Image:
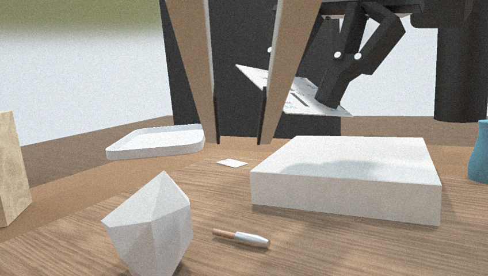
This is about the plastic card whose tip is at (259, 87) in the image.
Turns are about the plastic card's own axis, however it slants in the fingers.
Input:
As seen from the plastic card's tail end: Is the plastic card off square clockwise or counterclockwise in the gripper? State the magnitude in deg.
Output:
26 degrees counterclockwise

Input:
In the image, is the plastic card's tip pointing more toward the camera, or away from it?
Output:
Toward

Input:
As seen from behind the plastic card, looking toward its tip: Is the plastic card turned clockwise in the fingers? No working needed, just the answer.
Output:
No

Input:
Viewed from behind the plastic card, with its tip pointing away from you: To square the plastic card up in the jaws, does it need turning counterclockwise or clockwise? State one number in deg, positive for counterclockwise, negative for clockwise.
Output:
-26

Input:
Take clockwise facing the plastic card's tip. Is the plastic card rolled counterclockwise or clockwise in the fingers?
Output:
Clockwise
